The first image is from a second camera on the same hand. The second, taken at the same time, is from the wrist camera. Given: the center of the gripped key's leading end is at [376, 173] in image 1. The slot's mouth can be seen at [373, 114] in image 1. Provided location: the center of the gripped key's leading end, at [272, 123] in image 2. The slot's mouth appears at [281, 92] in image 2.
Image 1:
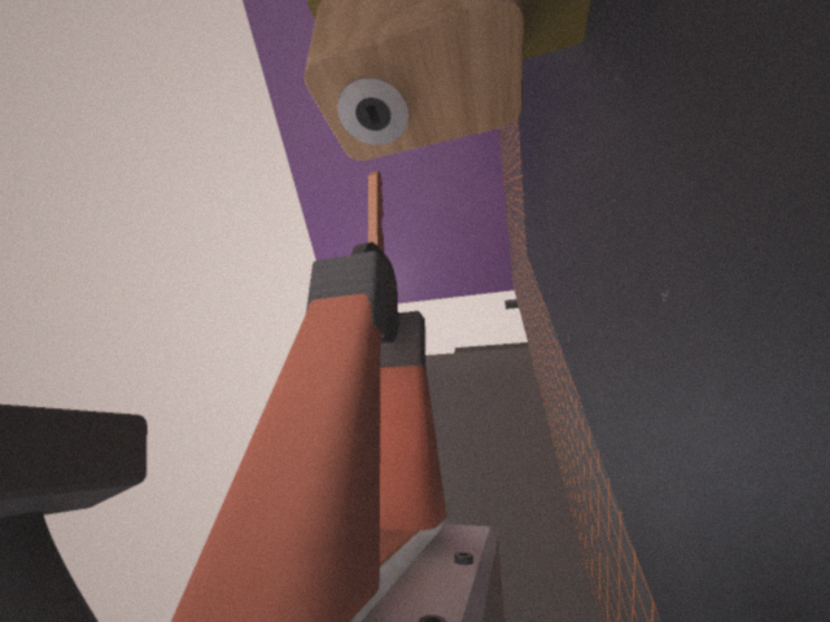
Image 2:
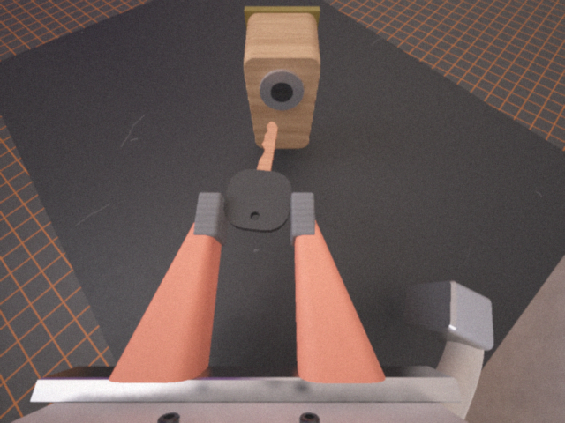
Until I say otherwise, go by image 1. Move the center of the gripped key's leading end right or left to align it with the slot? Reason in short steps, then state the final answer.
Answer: Tip at [376, 173], slot at [373, 114]
Gap along the axis ≈ 21.5 mm
Pushed straight in, it lands at [378, 126]
Its miss has a component of 6.1 px right
Scale that way ≈ 2.91 px/mm
Offset = 6.1 / 2.91 = 2.1 mm
Answer: left

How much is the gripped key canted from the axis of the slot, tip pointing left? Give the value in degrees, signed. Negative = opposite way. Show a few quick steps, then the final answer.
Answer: Tip at [376, 173]
20 mm back along its center line: [376, 227]
If it were straight, that would be at [373, 223]
The difference has a component of 3.9 px right
At about 3.25 px/mm, that's 3.9 / 3.25 = 1.2 mm
Its tail end leans asin(1.2 / 20) = 3° that way, so its tip points left
Answer: 3

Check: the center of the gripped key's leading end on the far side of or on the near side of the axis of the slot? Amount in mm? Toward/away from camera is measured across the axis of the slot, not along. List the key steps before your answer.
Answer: Image 1: tip at [376, 173], slot at [373, 114]
Image 2: tip at [272, 123], slot at [281, 92]
Let g be the gap along the axis, d the offset away from image 1's camera, and s the offset to the right in image 1
s ≈ 2.1 mm
In image 1 it looks 16.3 mm out along the axis: 0.6 g + 0.8 d - 0.01 s = 16.3
In image 2 it looks 13.8 mm out along the axis: 0.64 g - 0.33 d + 0.7 s = 13.8
Solving: g = 21.5 mm, d = 4.3 mm
Answer: 4.3 mm to the far side

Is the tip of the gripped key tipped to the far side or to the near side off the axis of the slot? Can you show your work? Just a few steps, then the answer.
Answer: Tip at [376, 173]
20 mm back along its center line: [376, 227]
If it were straight, that would be at [373, 223]
The difference has a component of 4.2 px to the far side
At about 1.98 px/mm, that's 4.2 / 1.98 = 2.1 mm
Its tail end leans asin(2.1 / 20) = 6° that way, so its tip points to the near side
Answer: near side

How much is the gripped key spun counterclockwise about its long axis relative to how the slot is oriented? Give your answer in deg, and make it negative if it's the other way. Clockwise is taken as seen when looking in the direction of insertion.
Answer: 0

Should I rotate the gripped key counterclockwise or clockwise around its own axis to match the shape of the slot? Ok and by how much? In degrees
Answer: 0°
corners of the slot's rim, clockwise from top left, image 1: [364, 107], [374, 104], [381, 122], [372, 124]
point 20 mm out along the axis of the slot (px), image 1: [370, 158]
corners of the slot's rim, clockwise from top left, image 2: [275, 90], [288, 90], [288, 95], [275, 95]
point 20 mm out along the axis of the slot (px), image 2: [281, 121]
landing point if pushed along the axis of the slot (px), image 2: [273, 92]

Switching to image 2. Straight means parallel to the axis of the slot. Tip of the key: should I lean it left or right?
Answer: Left.

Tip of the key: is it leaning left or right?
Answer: Right.
